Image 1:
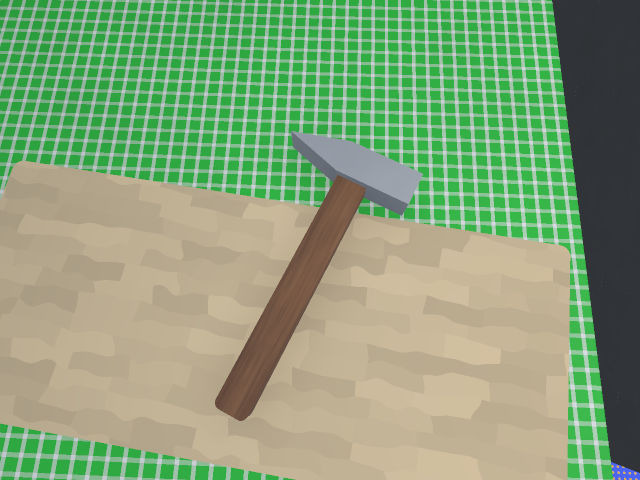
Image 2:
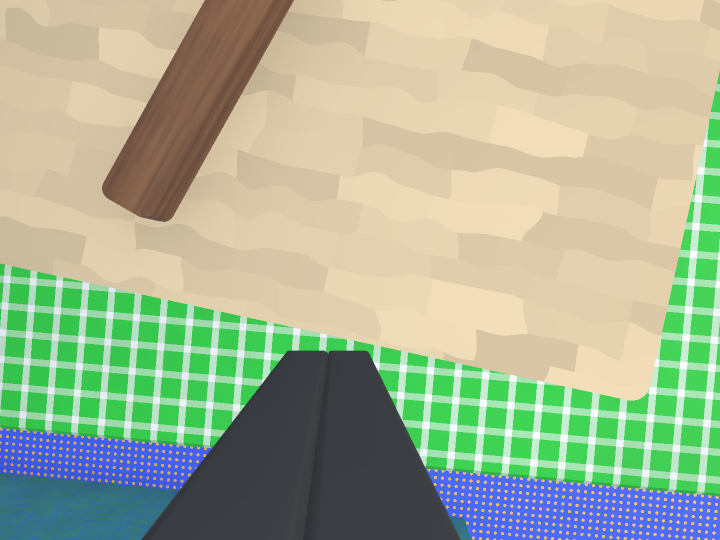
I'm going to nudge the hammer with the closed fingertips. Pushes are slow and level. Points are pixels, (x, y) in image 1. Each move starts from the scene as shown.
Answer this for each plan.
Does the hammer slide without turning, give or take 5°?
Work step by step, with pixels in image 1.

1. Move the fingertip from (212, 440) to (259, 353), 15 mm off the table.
Center of mass: (356, 184)
Looking along the push, its line passes 4 mm left of the center of mass.
That leaves almost no lever to turn it.
Answer: Yes.

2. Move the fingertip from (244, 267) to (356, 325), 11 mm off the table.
Center of mass: (356, 184)
Looking along the push, its line passes 99 mm right of the center of mass.
Pushing on the right turns it counterclockwise.
Answer: No.

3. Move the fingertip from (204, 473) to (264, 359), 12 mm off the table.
Center of mass: (356, 184)
The line of the push goes through the center of mass.
That leaves almost no lever to turn it.
Answer: Yes.
